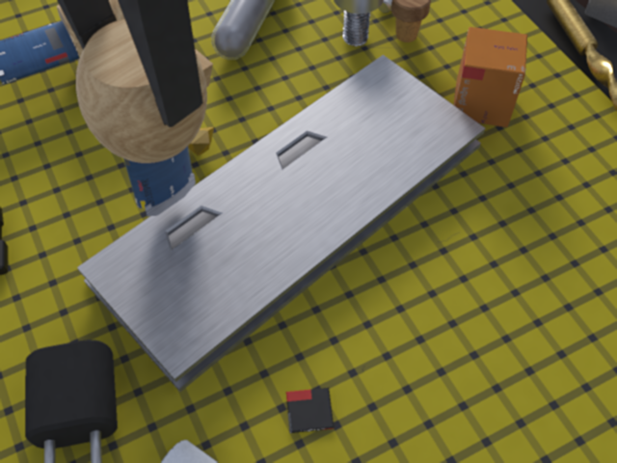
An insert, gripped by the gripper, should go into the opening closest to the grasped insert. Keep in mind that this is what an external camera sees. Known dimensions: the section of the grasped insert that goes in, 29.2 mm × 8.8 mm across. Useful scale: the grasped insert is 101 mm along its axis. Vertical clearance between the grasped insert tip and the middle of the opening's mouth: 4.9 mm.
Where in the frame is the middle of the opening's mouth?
x=190, y=225

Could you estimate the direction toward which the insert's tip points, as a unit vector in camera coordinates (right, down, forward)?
[-0.03, 0.54, 0.84]

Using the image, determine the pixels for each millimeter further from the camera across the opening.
1.7

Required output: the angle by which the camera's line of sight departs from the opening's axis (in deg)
35°

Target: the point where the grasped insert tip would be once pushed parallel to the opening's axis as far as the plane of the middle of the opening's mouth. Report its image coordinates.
x=169, y=208

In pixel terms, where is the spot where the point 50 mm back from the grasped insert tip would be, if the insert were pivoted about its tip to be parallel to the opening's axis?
x=149, y=137

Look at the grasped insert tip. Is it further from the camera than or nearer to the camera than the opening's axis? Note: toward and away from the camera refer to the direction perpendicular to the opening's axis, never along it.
Further

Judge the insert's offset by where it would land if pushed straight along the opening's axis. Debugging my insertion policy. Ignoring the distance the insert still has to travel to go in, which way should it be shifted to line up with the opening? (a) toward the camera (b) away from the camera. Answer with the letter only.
a

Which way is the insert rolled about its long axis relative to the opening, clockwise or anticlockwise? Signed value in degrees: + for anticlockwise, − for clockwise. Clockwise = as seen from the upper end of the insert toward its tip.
1

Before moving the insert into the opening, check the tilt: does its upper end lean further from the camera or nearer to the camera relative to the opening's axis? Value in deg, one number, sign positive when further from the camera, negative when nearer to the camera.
-1

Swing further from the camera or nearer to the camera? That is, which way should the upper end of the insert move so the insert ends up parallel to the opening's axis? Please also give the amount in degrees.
Further, 1°

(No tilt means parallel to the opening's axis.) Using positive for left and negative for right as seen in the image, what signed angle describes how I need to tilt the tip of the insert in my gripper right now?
-2°
